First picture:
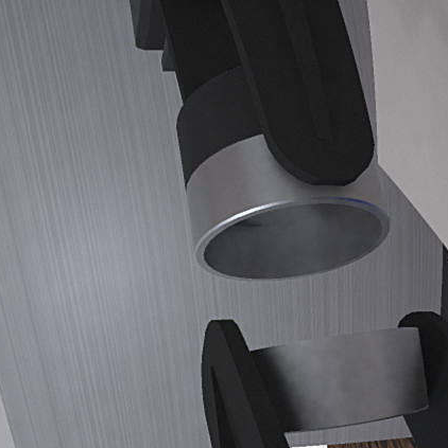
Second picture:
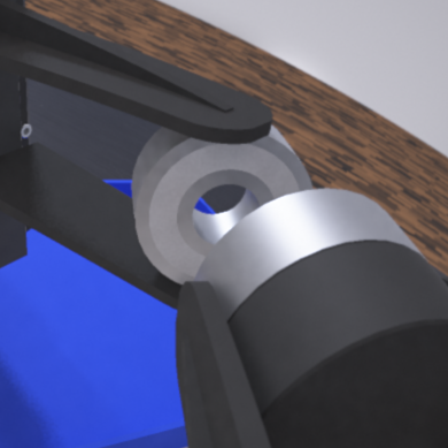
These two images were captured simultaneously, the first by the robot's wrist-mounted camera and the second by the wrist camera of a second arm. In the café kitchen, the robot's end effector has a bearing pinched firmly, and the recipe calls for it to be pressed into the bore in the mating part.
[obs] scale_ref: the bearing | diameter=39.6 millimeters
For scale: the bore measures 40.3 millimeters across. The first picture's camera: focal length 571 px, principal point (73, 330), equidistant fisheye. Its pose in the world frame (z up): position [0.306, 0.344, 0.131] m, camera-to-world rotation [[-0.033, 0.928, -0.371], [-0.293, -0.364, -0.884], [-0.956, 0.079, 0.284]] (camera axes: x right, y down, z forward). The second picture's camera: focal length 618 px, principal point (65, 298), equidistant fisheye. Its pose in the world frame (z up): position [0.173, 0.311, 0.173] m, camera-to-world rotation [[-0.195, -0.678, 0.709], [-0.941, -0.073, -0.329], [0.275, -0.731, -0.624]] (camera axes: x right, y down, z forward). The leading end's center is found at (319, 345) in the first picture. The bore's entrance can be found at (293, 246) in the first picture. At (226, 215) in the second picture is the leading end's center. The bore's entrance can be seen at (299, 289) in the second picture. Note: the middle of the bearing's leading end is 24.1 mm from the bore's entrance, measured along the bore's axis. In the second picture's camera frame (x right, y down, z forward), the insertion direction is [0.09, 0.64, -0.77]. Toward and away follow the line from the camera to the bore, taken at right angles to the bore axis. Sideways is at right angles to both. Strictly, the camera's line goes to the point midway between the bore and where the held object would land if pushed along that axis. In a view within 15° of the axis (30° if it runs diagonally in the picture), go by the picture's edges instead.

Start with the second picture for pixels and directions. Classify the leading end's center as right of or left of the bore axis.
Left
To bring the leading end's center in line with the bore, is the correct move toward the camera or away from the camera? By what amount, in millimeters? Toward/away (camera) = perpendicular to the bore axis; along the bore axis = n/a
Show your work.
The second picture: leading end at (226, 215), bore at (299, 289)
The first picture: leading end at (319, 345), bore at (293, 246)
Let g be the gap along the axis, d the offset away from the second picture's camera, and s the offset to the right in the second picture
s ≈ -5.4 mm
In the second picture it looks 21.4 mm out along the axis: 0.73 g - 0.69 d - 0.02 s = 21.4
In the first picture it looks 19.6 mm out along the axis: 0.93 g + 0.32 d + 0.19 s = 19.6
Solving: g = 24.0 mm, d = -5.4 mm
Answer: Away, 5.4 mm
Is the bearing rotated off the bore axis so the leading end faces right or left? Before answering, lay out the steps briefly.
Leading end at (226, 215)
10 mm back along its center line: (218, 194)
If it were straight, that would be at (213, 192)
The difference has a component of 3.0 px right
At about 4.35 px/mm, that's 3.0 / 4.35 = 0.7 mm
Its tail end leans asin(0.7 / 10) = 4° that way, so its leading end points left
Answer: Left
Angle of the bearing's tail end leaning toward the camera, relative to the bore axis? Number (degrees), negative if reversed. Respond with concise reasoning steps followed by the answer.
Leading end at (226, 215)
10 mm back along its center line: (218, 194)
If it were straight, that would be at (213, 192)
The difference has a component of 4.5 px away from the camera
At about 3.61 px/mm, that's 4.5 / 3.61 = 1.2 mm
Its tail end leans asin(1.2 / 10) = 7° that way, so its leading end points toward the camera
Answer: -7
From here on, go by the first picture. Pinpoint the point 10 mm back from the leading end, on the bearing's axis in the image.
(326, 397)
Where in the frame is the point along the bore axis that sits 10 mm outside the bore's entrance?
(301, 289)
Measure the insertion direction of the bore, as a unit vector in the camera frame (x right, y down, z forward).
[-0.04, -0.96, 0.27]
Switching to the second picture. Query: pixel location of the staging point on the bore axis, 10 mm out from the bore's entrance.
(281, 258)
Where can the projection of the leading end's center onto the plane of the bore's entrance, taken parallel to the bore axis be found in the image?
(264, 286)
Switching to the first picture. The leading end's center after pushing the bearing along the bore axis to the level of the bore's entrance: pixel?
(299, 231)
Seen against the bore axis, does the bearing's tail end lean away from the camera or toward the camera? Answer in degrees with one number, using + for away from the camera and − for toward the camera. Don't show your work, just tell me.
+8
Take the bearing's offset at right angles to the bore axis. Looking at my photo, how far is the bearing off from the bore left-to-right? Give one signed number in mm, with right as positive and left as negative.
+1.8 mm
